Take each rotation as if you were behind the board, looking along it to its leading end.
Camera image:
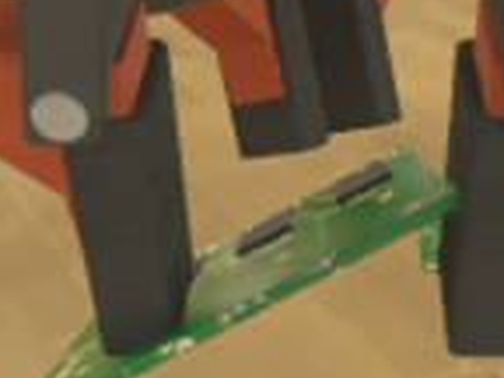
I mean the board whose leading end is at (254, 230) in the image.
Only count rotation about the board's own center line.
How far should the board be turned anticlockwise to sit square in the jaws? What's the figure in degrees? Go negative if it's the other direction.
-28

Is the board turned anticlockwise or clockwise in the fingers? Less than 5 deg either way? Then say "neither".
anticlockwise
